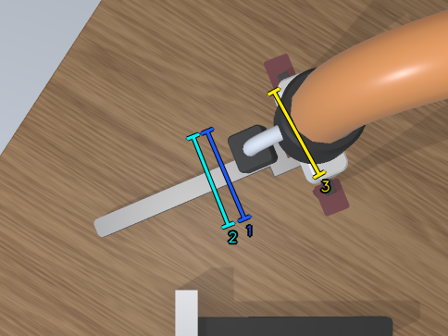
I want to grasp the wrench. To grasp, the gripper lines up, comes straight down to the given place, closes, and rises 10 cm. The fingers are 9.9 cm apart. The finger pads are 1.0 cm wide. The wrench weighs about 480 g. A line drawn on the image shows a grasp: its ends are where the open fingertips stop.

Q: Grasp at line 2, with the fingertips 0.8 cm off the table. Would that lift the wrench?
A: Yes
